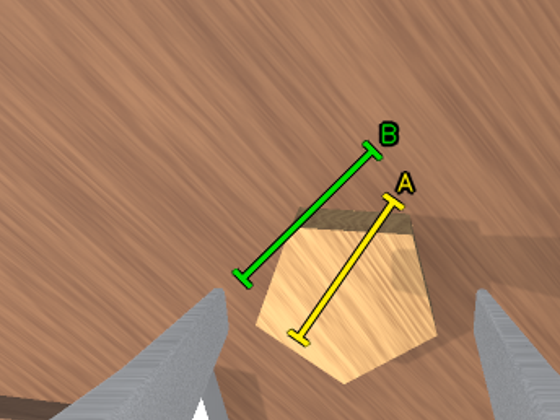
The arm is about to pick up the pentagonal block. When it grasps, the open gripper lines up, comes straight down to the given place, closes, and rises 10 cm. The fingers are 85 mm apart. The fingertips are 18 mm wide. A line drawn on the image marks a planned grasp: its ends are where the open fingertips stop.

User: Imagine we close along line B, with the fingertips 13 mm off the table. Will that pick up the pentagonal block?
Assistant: No
